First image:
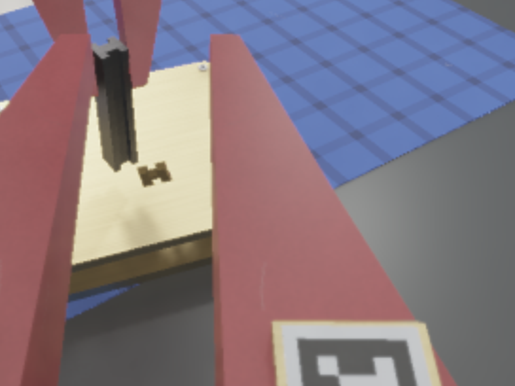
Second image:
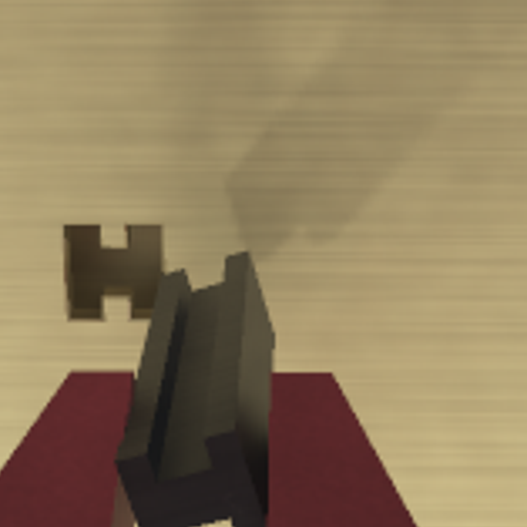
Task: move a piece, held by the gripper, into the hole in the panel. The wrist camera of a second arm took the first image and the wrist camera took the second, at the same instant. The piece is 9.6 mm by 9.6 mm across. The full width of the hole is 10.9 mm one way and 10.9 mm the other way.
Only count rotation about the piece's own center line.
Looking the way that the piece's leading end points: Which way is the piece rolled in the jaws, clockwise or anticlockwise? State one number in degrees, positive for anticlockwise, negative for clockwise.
16
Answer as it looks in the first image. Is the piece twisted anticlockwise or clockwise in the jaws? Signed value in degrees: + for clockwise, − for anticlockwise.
-16
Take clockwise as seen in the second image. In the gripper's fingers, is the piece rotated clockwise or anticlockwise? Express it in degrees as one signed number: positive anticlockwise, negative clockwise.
16
